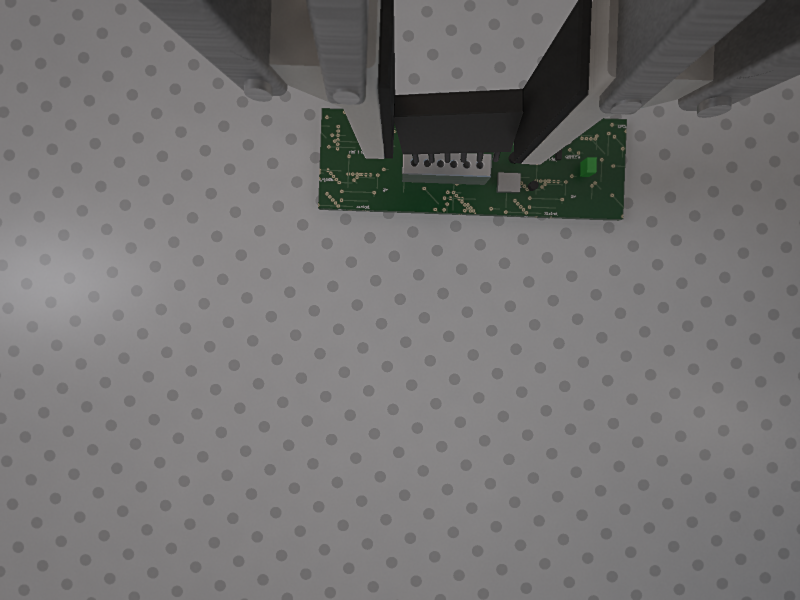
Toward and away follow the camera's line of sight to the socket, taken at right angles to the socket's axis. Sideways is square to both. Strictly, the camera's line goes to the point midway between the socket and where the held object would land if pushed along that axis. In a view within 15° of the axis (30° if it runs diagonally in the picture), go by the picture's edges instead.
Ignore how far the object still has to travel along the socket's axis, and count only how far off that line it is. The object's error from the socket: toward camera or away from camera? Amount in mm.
Toward camera, 6.3 mm.
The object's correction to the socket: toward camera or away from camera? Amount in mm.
Away from camera, 6.3 mm.
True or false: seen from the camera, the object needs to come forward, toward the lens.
False
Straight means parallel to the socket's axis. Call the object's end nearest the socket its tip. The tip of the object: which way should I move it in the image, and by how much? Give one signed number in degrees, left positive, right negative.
10°
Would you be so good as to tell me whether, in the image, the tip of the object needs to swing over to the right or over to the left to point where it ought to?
It needs to swing 10° over to the left.
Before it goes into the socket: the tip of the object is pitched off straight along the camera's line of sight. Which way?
Toward the lens
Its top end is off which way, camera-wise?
Away from the camera.
